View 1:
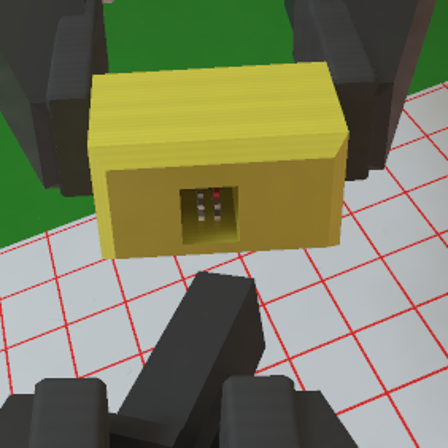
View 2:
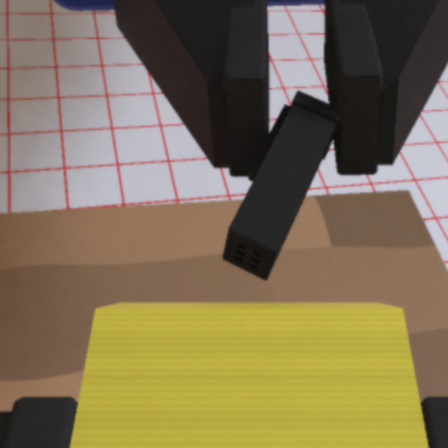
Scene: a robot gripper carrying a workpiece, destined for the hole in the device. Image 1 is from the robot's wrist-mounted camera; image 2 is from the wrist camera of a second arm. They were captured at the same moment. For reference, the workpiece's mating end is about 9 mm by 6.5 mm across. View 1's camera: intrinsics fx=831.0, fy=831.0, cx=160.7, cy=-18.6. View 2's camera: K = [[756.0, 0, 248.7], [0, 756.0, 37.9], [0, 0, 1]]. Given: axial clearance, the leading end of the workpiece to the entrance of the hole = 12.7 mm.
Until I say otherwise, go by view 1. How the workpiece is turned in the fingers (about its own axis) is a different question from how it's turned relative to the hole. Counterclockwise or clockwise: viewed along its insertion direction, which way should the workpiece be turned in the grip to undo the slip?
It should be turned clockwise in the grip.
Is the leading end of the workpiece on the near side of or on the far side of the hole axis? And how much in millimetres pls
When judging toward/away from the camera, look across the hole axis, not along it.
0.7 mm to the far side
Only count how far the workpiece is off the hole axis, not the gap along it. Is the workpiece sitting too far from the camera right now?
Yes
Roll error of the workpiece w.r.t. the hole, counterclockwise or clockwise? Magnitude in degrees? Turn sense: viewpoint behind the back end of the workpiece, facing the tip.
10° counterclockwise
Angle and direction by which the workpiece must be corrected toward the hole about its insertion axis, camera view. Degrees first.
10° clockwise
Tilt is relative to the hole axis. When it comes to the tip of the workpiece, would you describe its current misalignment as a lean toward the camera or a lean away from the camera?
Away
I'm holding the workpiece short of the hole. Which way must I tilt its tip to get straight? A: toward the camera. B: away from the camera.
A
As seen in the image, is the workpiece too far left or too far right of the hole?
Too far right
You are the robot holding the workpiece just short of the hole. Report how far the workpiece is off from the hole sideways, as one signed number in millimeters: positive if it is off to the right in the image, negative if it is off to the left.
+1.5 mm
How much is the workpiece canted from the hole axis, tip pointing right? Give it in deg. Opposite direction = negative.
24
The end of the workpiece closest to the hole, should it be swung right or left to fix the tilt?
It should be swung left.
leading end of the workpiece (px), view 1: x=232, y=306
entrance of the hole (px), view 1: x=209, y=216
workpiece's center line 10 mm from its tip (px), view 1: x=200, y=374
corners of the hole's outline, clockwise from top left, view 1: x=179, y=189, x=238, y=186, x=238, y=241, x=182, y=244
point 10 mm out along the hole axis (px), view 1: x=216, y=283
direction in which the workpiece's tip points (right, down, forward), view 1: [0.40, -0.34, 0.85]
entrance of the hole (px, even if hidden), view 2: x=261, y=347
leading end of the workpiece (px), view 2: x=247, y=256
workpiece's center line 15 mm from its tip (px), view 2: x=292, y=164
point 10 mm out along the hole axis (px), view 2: x=260, y=271
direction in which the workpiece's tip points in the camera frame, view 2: [-0.41, 0.67, -0.61]
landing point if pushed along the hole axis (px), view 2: x=247, y=351
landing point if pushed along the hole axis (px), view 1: x=222, y=219
